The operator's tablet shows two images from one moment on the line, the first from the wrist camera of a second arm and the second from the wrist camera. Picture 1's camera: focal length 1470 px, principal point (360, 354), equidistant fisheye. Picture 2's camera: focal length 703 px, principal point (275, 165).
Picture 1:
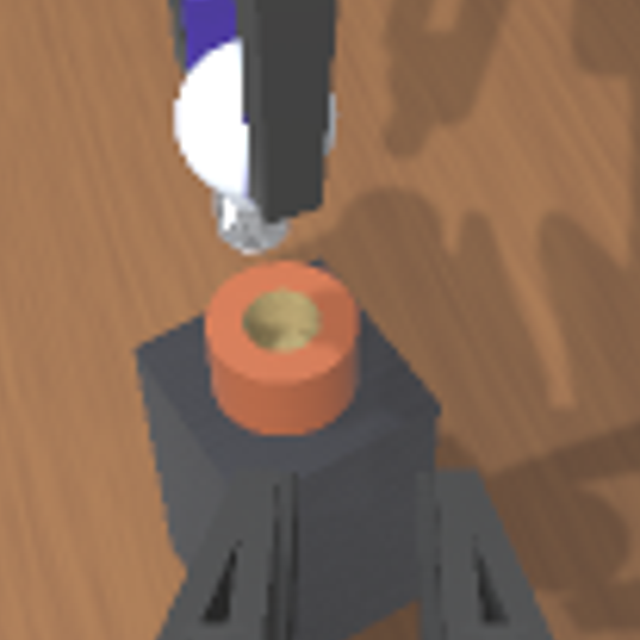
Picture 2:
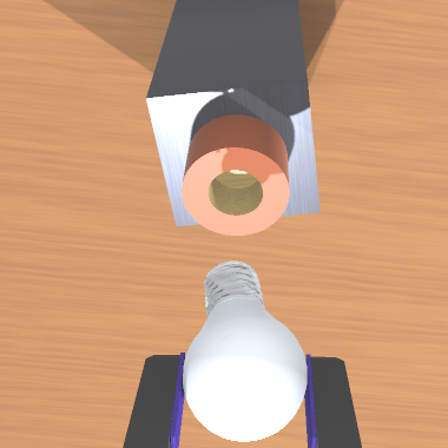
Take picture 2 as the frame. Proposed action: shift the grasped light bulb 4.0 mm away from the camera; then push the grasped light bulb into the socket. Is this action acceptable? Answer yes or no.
No. That move goes the wrong way. Tilt the grasped light bulb's rear end 8.0 deg left, pivoting on its leading end. Move the grasped light bulb 4.0 mm toward the camera. Then guide it straight in.
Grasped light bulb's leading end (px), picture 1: (252, 222)
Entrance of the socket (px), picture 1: (281, 320)
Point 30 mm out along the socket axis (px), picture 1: (276, 202)
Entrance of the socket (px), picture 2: (235, 193)
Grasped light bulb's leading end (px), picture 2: (231, 280)
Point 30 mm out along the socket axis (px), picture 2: (230, 275)
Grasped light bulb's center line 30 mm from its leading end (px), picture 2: (247, 391)
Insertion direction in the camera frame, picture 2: [-0.01, -0.54, 0.84]
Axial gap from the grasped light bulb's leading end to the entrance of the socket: 27.2 mm
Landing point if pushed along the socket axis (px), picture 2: (235, 206)
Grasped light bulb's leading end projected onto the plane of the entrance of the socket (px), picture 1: (260, 328)
